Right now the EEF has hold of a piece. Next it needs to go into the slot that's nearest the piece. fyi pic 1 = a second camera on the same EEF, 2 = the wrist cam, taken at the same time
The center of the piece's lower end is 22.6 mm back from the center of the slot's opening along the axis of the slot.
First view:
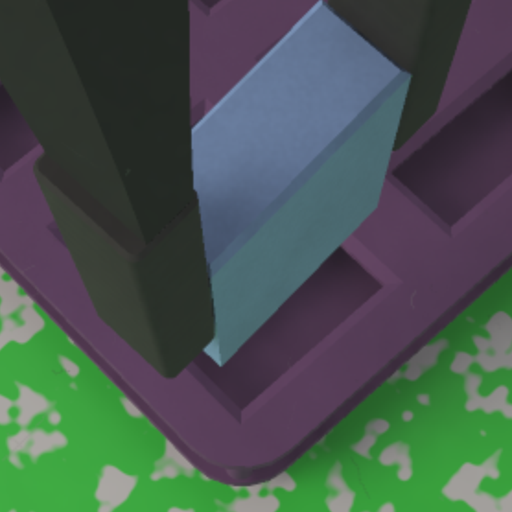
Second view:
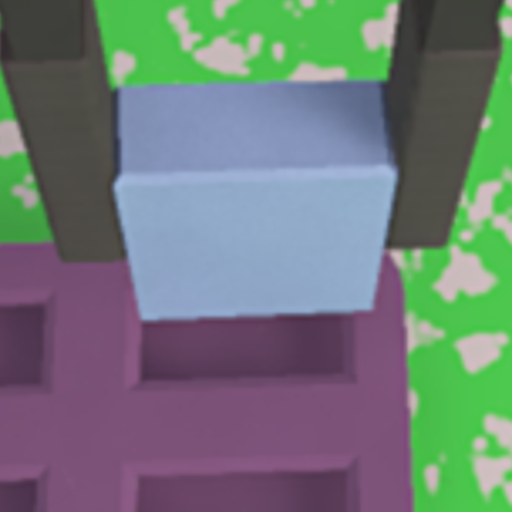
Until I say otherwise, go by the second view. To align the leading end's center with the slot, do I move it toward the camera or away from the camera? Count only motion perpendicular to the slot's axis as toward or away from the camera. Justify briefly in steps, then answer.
The second view: leading end at [254, 275], slot at [239, 333]
The first view: leading end at [264, 257], slot at [284, 314]
Let g be the gap along the axis, d the offset away from the second view's camera, and s the offset to the right in the second view
s ≈ 4.4 mm
In the second view it looks 7.3 mm out along the axis: 0.41 g + 0.91 d - 0.03 s = 7.3
In the first view it looks 7.6 mm out along the axis: 0.45 g - 0.4 d - 0.8 s = 7.6
Solving: g = 22.8 mm, d = -2.1 mm
Final answer: Away

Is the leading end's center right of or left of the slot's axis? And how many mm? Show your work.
Leading end at [254, 275], slot at [239, 333]
Gap along the axis ≈ 22.6 mm
Pushed straight in, it lands at [269, 338]
Its miss has a component of 27.0 px right
Scale that way ≈ 6.19 px/mm
Offset = 27.0 / 6.19 = 4.4 mm
Final answer: Right, 4.4 mm

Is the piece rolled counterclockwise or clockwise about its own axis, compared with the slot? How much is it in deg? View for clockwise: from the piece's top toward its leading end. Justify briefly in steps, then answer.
Across its leading end, its midline runs from [147, 279] to [360, 270]
Matched to the slot, that would run from [147, 274] to [360, 276]
So it's rolled about 3° counterclockwise
Final answer: Counterclockwise, 3°

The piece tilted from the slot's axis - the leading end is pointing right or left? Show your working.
Leading end at [254, 275]
30 mm back along its center line: [253, 146]
If it were straight, that would be at [227, 160]
The difference has a component of 28.4 px right
At about 8.45 px/mm, that's 28.4 / 8.45 = 3.4 mm
Its top leans asin(3.4 / 30) = 7° that way, so its leading end points left
Final answer: Left

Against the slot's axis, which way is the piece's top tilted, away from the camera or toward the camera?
Away

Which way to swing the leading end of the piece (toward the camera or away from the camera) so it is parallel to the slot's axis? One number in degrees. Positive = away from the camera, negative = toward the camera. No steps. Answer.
2
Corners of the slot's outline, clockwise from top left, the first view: [181, 347], [325, 224], [386, 281], [241, 408]
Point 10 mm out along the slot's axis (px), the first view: [288, 285]
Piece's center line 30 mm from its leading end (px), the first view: [266, 150]
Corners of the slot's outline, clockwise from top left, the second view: [139, 295], [341, 287], [343, 371], [137, 379]
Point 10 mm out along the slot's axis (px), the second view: [232, 307]
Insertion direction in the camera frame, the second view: [0.04, 0.26, 0.96]
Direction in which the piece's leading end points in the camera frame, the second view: [-0.06, 0.32, 0.94]
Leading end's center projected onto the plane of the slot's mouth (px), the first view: [259, 328]
